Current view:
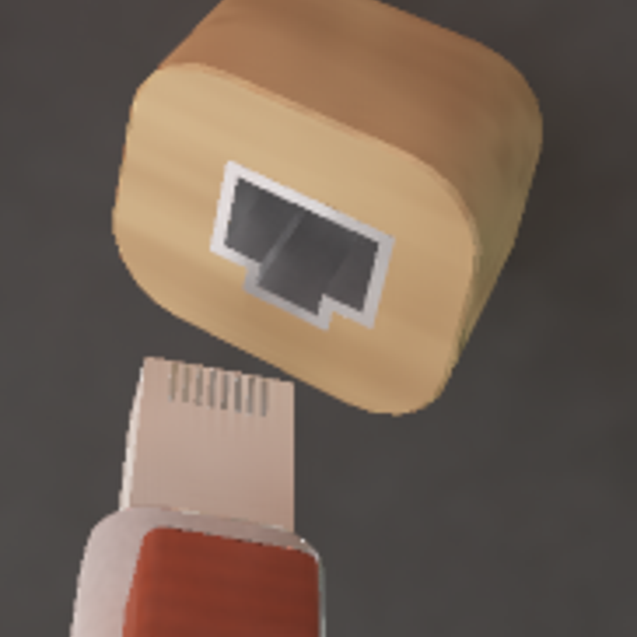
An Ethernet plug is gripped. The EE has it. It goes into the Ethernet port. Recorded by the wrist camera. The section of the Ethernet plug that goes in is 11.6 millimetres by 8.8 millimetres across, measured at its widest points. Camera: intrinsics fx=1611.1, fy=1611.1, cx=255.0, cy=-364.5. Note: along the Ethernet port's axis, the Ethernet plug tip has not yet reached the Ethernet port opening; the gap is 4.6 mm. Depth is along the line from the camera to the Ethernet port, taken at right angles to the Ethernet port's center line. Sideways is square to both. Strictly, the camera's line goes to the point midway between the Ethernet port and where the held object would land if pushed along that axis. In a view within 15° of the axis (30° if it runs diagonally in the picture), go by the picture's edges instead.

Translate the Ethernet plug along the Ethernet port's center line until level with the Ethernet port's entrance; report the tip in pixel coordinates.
[237, 359]
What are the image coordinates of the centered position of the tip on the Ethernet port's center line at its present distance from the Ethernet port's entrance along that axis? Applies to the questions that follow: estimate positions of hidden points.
[274, 281]
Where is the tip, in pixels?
[211, 399]
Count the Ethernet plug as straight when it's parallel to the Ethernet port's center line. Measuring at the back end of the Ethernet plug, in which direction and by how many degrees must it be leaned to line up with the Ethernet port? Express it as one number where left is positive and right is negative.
+23°
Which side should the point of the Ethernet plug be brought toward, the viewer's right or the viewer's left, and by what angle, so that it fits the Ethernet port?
The viewer's right, 23°
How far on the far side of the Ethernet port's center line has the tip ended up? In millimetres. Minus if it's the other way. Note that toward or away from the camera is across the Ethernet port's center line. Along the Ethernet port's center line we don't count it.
14
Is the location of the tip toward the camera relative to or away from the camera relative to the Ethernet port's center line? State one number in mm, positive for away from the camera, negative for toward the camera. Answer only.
14
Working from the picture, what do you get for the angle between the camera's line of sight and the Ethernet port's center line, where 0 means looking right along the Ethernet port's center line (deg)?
44
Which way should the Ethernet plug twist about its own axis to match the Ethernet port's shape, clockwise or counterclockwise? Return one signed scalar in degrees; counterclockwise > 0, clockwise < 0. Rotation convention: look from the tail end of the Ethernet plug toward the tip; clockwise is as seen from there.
2
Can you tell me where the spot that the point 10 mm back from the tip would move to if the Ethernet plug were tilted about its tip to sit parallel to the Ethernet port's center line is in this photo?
[148, 494]
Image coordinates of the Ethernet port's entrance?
[299, 243]
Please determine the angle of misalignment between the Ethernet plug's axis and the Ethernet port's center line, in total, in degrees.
24
